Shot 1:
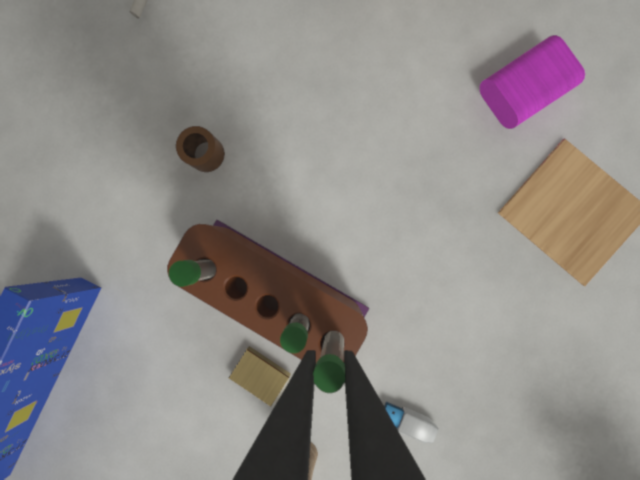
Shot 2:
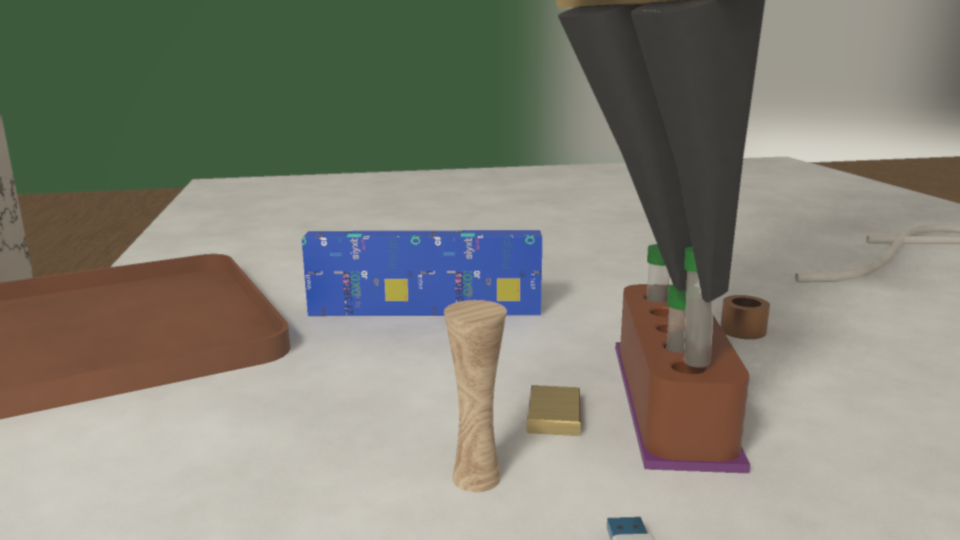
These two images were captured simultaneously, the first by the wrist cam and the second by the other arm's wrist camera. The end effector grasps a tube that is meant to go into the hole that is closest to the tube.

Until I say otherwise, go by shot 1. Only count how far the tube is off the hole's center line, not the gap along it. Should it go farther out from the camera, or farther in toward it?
Farther out from the camera, 3 mm.
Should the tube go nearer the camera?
No
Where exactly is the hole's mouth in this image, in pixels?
(331, 344)
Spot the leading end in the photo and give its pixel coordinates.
(334, 339)
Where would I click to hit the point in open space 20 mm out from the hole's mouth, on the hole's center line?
(331, 357)
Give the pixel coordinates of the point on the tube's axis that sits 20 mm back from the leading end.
(332, 352)
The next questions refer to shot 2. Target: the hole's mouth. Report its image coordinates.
(688, 366)
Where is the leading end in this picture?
(697, 363)
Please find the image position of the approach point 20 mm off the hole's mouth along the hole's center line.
(692, 320)
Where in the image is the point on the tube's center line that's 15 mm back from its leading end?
(698, 327)
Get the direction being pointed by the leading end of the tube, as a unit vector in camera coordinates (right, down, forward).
[0.04, 0.97, 0.26]
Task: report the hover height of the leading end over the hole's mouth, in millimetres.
2 mm
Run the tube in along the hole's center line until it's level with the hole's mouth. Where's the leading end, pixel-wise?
(696, 366)
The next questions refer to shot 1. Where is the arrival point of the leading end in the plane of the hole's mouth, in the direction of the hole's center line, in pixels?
(334, 339)
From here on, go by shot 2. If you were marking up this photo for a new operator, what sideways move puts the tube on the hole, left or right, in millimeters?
Left, 3 mm
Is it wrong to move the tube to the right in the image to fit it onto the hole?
Yes
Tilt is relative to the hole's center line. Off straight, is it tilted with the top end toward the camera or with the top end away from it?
Top away
